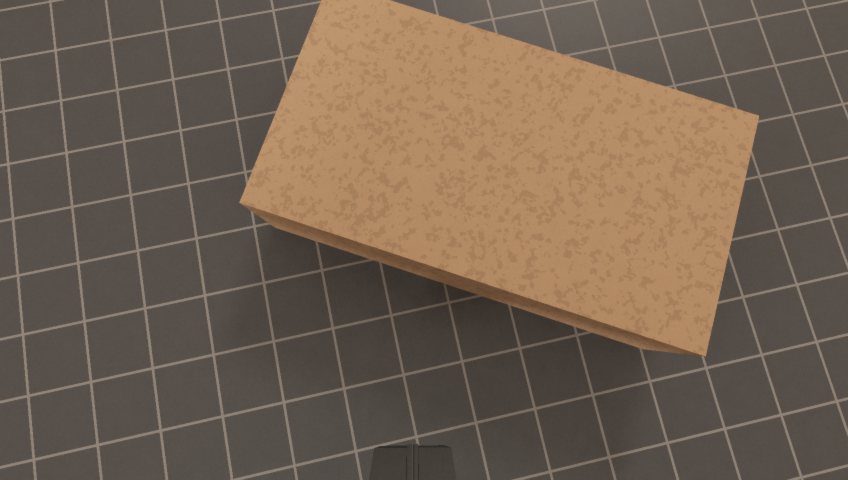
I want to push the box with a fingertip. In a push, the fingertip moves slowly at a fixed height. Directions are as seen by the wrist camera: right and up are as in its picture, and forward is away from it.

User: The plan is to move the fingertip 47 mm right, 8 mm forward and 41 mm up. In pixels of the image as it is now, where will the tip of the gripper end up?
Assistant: (615, 260)

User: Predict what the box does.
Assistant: It slides, and turns counterclockwise by about 20° (seen from above).
